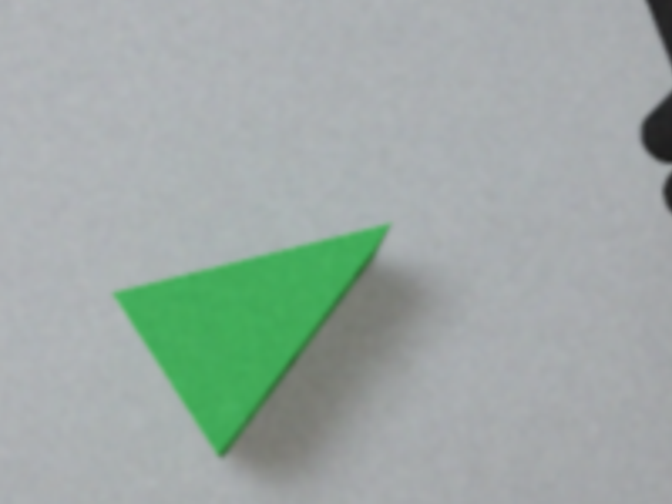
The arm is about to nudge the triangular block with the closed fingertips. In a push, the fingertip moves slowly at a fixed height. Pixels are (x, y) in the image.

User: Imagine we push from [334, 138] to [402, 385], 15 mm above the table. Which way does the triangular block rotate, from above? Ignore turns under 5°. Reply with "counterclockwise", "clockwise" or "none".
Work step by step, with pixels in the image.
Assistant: In the image, it goes mostly down.
The center of mass is at [242, 334].
The push's line passes right of the center of mass.
Pushing down, right of the center of mass, turns it clockwise.
Answer: clockwise
